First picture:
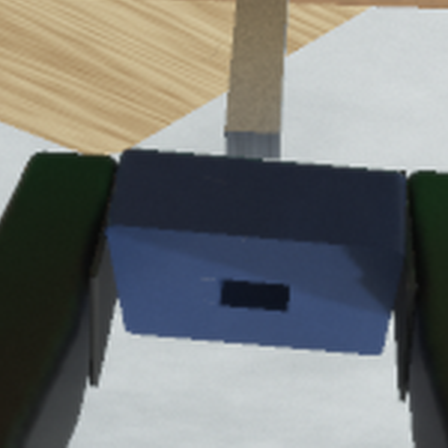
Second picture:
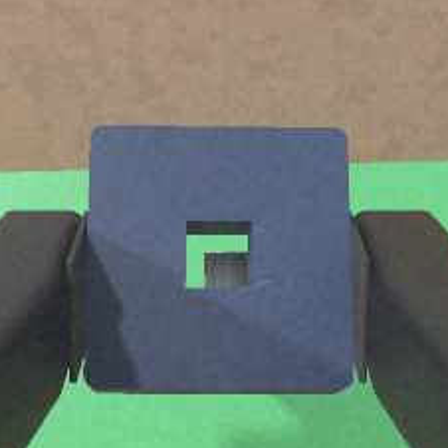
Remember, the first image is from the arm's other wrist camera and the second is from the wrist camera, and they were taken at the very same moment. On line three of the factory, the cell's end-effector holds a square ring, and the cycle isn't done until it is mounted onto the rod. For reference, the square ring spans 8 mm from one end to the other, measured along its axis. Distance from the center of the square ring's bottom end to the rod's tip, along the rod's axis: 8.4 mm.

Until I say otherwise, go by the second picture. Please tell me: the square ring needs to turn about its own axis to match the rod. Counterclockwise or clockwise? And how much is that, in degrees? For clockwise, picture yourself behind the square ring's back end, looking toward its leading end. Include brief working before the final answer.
Across its leading end, its midline runs from [91, 265] to [341, 267]
Matched to the rod, that would run from [91, 268] to [340, 263]
So it's rolled about 1° clockwise
Answer: 1 degree counterclockwise
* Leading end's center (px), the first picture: [262, 219]
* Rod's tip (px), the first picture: [252, 145]
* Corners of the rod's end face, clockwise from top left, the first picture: [224, 130], [279, 133], [280, 158], [226, 156]
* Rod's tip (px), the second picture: [229, 277]
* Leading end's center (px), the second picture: [216, 266]
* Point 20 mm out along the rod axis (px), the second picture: [231, 248]
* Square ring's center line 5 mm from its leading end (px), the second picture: [218, 258]
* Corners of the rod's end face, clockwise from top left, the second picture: [204, 252], [254, 251], [255, 301], [205, 303]
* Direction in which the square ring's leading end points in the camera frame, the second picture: [-0.04, 0.26, 0.97]
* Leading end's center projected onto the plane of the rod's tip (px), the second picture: [216, 277]
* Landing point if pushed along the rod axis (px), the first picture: [266, 145]
